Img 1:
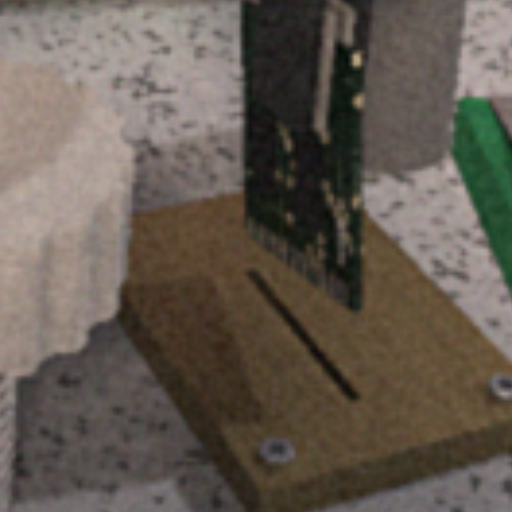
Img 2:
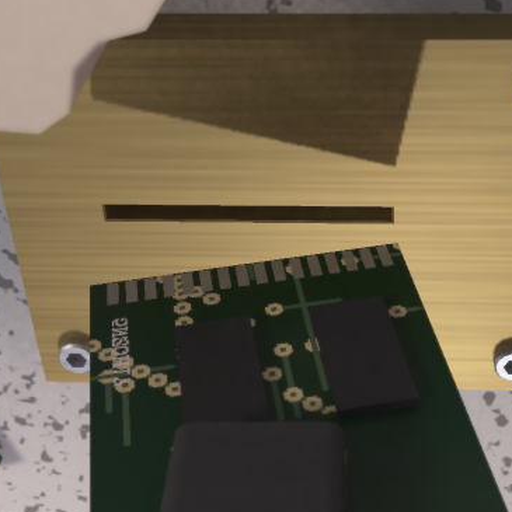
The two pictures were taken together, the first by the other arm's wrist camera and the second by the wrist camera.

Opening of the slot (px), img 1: (299, 330)
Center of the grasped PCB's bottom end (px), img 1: (300, 271)
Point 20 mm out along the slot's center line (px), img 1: (311, 229)
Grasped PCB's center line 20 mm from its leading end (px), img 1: (299, 153)
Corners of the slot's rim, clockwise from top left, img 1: (243, 269), (254, 267), (361, 397), (349, 400)
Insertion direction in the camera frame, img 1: [-0.04, 0.89, 0.45]
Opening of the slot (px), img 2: (247, 214)
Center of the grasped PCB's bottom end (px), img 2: (247, 268)
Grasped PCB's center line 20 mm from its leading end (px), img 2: (273, 395)
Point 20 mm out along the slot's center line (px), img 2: (224, 323)
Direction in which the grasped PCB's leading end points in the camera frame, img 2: [-0.20, -0.53, 0.82]
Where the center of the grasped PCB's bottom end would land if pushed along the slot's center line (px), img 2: (258, 212)
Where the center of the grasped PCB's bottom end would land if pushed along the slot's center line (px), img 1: (293, 325)
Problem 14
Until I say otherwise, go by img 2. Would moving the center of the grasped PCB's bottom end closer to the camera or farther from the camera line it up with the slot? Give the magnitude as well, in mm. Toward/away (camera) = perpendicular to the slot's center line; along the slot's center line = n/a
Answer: Farther, 0.6 mm
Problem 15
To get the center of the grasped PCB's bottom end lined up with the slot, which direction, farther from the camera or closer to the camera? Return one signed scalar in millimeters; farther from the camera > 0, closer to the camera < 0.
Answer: 0.6
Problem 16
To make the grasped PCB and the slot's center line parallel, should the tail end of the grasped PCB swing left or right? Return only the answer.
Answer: Left
